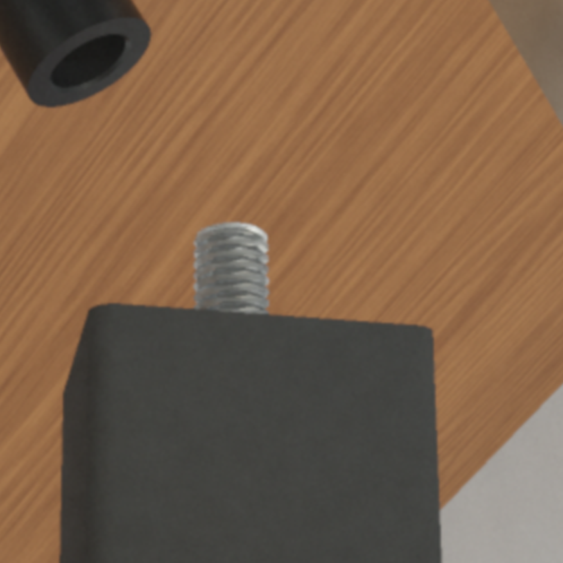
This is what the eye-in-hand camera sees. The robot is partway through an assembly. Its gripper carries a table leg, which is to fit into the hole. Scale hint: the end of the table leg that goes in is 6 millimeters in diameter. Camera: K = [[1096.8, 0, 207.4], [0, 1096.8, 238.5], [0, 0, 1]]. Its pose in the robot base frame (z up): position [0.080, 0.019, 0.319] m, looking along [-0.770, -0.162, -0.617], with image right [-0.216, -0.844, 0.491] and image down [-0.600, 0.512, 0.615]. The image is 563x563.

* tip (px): (230, 236)
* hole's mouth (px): (90, 64)
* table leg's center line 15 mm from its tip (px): (232, 419)
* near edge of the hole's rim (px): (79, 47)
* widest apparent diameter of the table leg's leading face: 71 px
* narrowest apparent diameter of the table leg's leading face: 29 px
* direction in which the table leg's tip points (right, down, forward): [0.00, -0.92, 0.40]
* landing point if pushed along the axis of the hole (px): (121, 59)
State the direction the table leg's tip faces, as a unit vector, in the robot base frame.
[0.24, -0.54, -0.81]
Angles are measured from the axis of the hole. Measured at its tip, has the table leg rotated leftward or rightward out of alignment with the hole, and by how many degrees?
Rightward, 28.7°
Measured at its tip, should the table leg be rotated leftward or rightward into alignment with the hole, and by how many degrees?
Leftward, 28.7°
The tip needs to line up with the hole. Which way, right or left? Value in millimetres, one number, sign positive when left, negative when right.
2
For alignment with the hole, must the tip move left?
yes
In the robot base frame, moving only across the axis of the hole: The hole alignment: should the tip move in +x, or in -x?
+x
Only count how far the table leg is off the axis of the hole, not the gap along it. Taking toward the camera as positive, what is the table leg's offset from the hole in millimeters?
-2 mm
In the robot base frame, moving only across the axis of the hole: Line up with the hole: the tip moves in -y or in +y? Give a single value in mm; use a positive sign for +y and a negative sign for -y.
3
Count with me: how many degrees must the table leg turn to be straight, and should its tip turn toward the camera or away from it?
12.4 degrees, toward the camera.
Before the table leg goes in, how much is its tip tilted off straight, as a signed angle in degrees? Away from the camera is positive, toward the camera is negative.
+12.4°
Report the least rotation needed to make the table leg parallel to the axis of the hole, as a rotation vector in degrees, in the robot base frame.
[28, -6, 12]
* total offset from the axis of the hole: 3 mm
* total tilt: 31.0 degrees
